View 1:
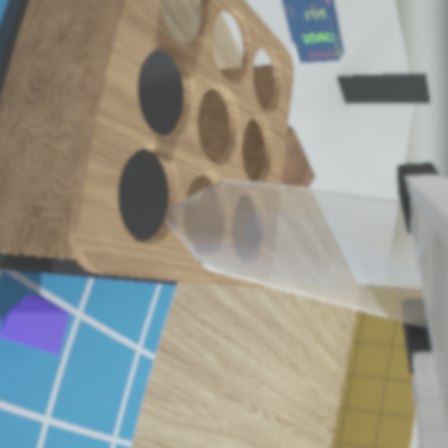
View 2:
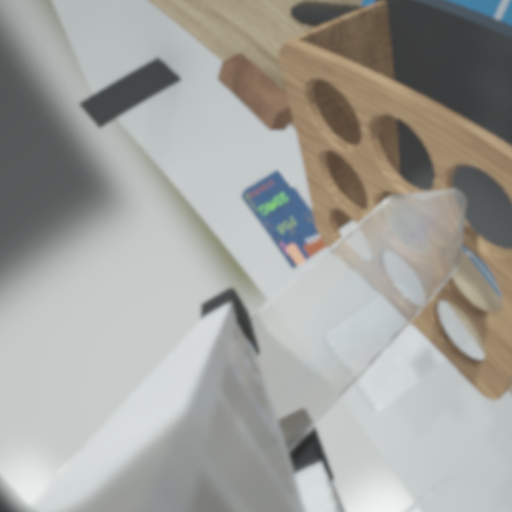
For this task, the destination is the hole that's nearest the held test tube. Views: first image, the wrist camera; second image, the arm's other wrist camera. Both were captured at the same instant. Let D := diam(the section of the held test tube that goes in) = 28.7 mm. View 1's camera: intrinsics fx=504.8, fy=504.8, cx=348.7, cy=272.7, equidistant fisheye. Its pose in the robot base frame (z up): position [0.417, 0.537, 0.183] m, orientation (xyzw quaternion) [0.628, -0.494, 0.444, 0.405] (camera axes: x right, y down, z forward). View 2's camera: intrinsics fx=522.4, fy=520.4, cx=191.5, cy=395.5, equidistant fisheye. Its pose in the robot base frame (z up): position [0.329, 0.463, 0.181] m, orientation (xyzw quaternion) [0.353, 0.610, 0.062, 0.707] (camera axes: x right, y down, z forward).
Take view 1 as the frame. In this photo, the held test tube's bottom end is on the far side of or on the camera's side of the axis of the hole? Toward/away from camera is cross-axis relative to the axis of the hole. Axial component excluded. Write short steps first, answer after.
View 1: tip at (173, 216), hole at (151, 194)
View 2: tip at (456, 198), hole at (480, 211)
Let g be the gap along the axis, d the offset away from view 1's camera, and s the offset downward in view 1
s ≈ 7.3 mm
In view 1 it looks 7.8 mm out along the axis: 0.78 g + 0.63 d - 0.02 s = 7.8
In view 2 it looks -7.5 mm across the axis (down is positive): -0.76 d - 0.65 s = -7.5
Solving: g = 7.3 mm, d = 3.6 mm
Answer: far side

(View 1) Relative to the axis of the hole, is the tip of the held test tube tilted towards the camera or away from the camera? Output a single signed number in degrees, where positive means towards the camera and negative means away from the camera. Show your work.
If it were straight, the held test tube would be seen about 54° from end-on
It's seen about 40° from end-on
Its back end leans 54 - 40 = 14° towards the camera, so its tip points away from the camera
Answer: -14

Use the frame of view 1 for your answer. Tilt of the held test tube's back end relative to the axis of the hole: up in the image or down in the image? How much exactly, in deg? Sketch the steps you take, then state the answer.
Tip at (173, 216)
50 mm back along its center line: (287, 237)
If it were straight, that would be at (310, 220)
The difference has a component of 16.3 px down in the image
At about 3.47 px/mm, that's 16.3 / 3.47 = 4.7 mm
Its back end leans asin(4.7 / 50) = 5° that way, so its tip points up in the image
Answer: 5° down

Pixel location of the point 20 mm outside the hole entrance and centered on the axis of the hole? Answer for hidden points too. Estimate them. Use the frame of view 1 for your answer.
(199, 194)

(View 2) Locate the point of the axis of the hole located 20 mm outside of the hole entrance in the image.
(440, 240)

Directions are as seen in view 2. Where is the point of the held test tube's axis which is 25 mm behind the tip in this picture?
(418, 237)

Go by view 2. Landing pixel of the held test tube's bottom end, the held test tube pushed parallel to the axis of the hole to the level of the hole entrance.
(471, 189)

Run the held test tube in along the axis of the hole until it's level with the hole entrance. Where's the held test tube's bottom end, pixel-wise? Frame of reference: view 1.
(157, 216)

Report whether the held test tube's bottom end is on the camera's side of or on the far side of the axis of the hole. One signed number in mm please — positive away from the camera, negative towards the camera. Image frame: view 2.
-3.0

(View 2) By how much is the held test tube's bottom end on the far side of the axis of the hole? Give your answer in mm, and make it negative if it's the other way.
-3.0

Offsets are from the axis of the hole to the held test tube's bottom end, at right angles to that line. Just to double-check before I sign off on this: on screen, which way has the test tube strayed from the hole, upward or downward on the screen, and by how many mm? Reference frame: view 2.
Upward, 7.6 mm

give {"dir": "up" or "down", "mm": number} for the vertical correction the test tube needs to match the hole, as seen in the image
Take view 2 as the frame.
{"dir": "down", "mm": 7.6}
